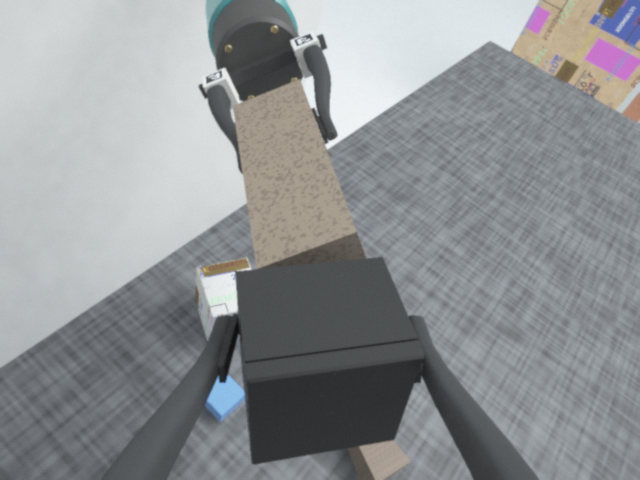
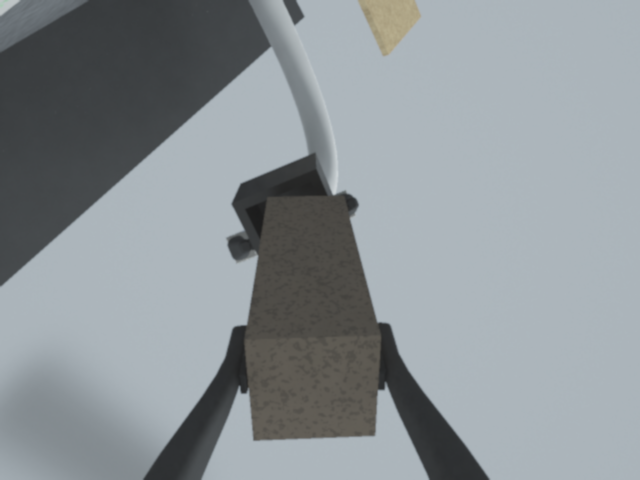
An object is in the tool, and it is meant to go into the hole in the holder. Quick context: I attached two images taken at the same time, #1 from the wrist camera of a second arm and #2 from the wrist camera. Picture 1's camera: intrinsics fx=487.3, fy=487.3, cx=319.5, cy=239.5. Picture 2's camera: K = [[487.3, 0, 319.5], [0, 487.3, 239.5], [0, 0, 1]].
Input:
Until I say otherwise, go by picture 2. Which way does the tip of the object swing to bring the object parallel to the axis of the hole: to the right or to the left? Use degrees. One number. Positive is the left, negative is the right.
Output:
-1
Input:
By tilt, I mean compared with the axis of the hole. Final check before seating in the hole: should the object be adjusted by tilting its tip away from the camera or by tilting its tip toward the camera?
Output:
It should be adjusted by tilting its tip 2° away from the camera.
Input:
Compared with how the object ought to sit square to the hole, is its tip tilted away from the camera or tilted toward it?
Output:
Toward it
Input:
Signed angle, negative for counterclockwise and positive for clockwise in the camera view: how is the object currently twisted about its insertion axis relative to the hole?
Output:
22°
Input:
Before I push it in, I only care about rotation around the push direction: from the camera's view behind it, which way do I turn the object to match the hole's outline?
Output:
Counterclockwise
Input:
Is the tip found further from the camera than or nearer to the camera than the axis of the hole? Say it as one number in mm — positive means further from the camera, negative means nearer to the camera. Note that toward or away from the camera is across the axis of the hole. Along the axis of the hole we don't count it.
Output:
-3.4
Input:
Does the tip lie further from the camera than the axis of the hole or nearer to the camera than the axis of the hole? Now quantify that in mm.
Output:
Nearer, 3.4 mm
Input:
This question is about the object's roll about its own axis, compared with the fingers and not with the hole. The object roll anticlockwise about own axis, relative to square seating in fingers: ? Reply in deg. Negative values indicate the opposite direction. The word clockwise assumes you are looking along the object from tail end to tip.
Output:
0
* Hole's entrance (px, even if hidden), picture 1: [307, 312]
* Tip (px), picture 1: [322, 281]
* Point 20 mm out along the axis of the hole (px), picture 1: [298, 274]
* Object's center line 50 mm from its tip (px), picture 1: [300, 201]
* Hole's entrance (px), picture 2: [292, 226]
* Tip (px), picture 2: [306, 231]
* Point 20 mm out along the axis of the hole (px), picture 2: [291, 240]
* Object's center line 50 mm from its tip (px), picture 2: [308, 277]
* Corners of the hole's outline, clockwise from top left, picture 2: [244, 209], [311, 181], [338, 244], [274, 268]
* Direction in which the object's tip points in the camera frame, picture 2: [-0.04, -0.42, 0.91]
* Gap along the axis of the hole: 14.5 mm
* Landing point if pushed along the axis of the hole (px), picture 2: [306, 221]
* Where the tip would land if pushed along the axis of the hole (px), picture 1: [330, 309]
